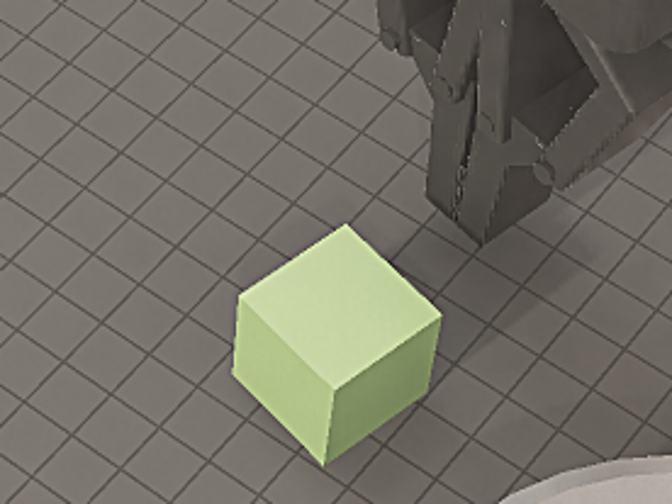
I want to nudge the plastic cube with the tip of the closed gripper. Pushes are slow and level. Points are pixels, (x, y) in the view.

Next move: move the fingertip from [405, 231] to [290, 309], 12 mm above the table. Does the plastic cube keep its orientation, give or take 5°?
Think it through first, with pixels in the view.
In the view, it goes mostly left.
The center of mass is at [334, 345].
The push's line passes above the center of mass.
Pushing left, above the center of mass, turns it counterclockwise.
Answer: No.
